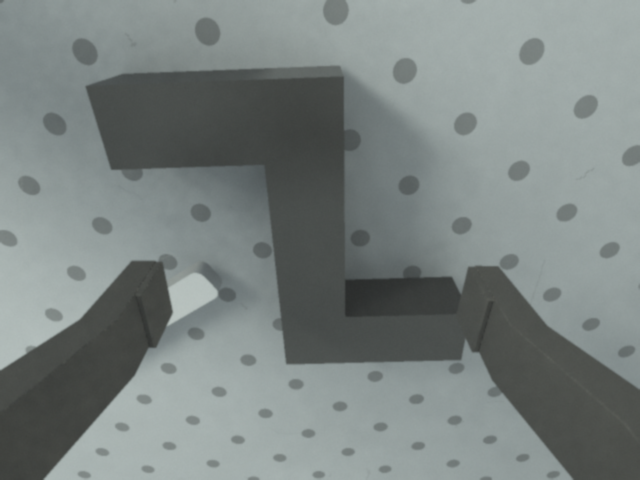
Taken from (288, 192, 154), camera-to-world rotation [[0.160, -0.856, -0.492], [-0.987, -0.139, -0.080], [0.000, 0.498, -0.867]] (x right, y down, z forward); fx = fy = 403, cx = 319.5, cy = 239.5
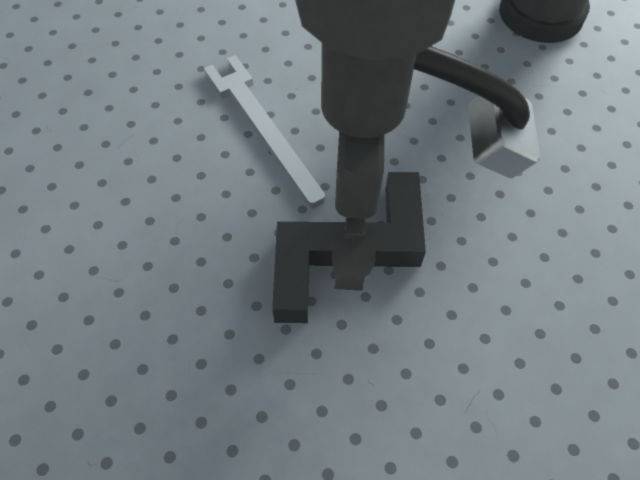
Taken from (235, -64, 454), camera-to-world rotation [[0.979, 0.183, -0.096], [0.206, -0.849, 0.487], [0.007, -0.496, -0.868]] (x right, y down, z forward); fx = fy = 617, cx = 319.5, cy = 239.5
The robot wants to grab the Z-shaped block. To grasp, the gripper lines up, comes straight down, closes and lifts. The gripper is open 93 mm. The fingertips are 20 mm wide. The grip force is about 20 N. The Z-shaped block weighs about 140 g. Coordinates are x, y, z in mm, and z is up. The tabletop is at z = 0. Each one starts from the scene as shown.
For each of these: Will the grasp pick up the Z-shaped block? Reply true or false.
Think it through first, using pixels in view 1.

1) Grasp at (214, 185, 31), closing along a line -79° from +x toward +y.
Open fingertips: (176, 251) and (436, 243)
Their height above the table: 31 mm
Way in: clear.
Between the pads: nothing. They close 4 mm short of it.
Answer: false

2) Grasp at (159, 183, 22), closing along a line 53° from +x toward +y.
Open fingertips: (210, 282) and (363, 394)
Their height above the table: 22 mm
Way in: clear.
The fingers overlap it by 4 mm from their tips.
They meet a corner or a slope.
That's too steep for friction to hold.
Answer: false
